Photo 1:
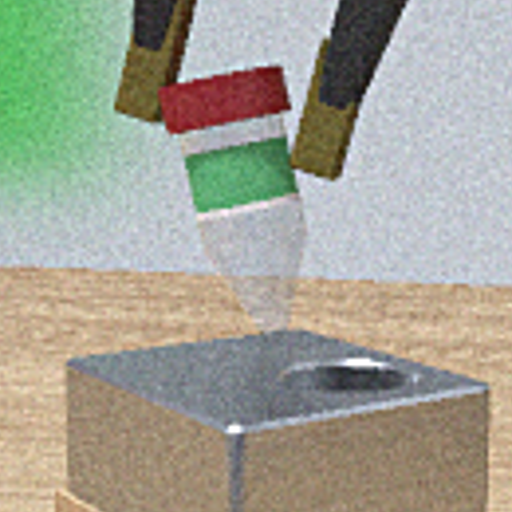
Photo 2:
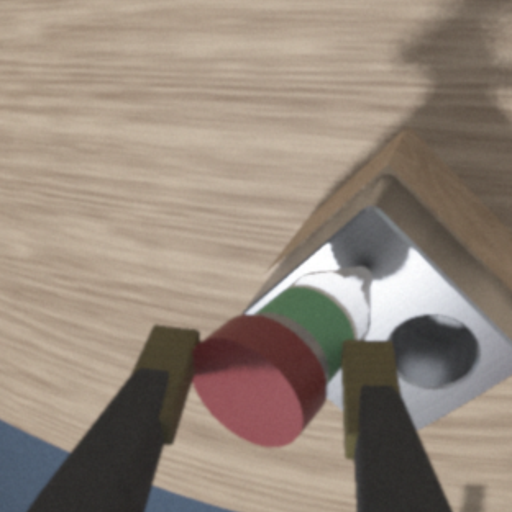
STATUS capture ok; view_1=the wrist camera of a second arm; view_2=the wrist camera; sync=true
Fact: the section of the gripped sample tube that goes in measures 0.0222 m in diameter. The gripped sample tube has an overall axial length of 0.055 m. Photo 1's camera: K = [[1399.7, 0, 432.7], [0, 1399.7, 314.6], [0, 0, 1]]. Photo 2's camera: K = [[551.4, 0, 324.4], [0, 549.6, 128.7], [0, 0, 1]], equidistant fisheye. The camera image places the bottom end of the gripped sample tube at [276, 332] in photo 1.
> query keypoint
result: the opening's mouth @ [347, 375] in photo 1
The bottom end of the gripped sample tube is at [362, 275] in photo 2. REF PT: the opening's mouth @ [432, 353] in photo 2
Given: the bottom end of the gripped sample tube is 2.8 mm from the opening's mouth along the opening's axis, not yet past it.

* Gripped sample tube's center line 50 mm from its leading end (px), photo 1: [225, 102]
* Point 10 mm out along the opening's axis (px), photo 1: [348, 325]
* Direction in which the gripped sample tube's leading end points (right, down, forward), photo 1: [0.20, 0.97, 0.15]
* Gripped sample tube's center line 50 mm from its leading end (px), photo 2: [258, 381]
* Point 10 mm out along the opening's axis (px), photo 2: [428, 374]
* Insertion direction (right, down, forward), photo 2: [0.26, -0.23, 0.94]
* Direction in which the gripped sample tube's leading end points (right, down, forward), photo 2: [0.47, -0.21, 0.86]
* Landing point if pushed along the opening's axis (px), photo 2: [364, 271]
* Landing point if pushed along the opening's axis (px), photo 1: [276, 344]
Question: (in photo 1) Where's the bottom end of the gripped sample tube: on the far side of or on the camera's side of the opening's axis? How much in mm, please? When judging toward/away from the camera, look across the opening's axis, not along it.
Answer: Far side, 29.3 mm
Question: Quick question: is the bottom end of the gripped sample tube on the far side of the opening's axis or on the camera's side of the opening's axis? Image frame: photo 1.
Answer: Far side
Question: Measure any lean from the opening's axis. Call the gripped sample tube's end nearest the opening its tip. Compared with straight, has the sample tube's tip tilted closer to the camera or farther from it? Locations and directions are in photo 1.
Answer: Closer to the camera.
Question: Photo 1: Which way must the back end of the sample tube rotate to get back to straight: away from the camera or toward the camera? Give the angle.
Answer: Toward the camera, 3°
